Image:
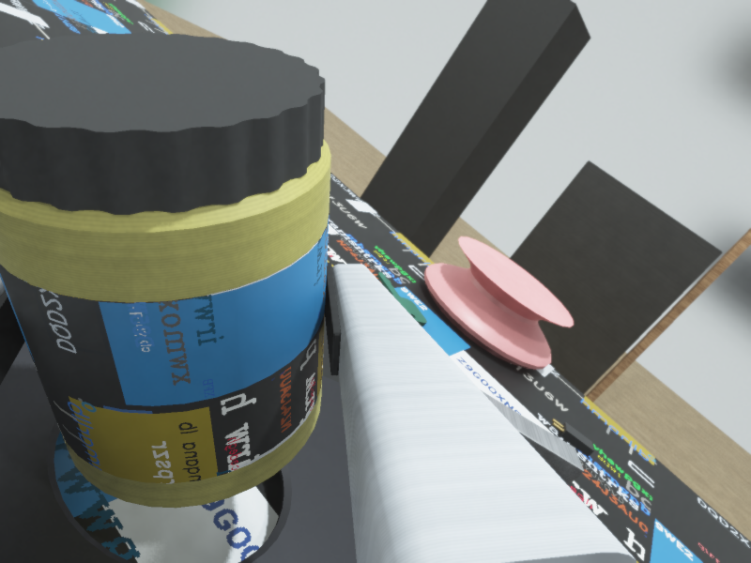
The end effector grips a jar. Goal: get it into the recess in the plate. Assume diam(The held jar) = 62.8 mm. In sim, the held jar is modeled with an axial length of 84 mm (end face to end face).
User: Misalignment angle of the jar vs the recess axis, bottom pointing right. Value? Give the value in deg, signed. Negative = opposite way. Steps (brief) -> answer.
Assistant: Bottom at x=201, y=402
50 mm back along its center line: x=177, y=239
If it were straight, that would be at x=293, y=254
The difference has a component of 101.5 px left
At about 4.66 px/mm, that's 101.5 / 4.66 = 21.8 mm
Its upper end leans asin(21.8 / 50) = 26° that way, so its bottom points right
Final answer: 26
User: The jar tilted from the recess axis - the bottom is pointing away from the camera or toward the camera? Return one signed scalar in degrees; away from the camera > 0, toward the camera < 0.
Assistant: 14
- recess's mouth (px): x=183, y=459
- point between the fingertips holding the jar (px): x=187, y=283
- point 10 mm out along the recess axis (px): x=198, y=435
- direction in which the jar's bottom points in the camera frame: [-0.09, 0.81, 0.58]
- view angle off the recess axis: 44 deg
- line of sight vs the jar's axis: 43 deg
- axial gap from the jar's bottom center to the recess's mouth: 21.2 mm
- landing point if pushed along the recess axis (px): x=169, y=454
